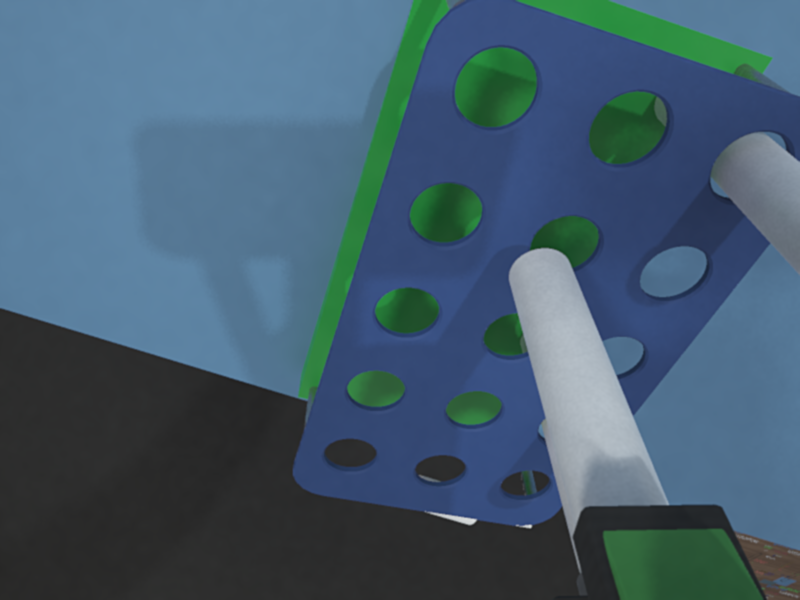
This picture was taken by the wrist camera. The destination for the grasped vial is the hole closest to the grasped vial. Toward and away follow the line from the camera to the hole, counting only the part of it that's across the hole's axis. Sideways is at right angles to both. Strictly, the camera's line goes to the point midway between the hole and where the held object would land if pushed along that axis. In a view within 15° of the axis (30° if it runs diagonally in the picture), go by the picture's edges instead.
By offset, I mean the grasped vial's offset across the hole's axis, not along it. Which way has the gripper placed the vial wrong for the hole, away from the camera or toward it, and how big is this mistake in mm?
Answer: Toward the camera, 4.5 mm.
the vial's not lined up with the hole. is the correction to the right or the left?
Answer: to the right
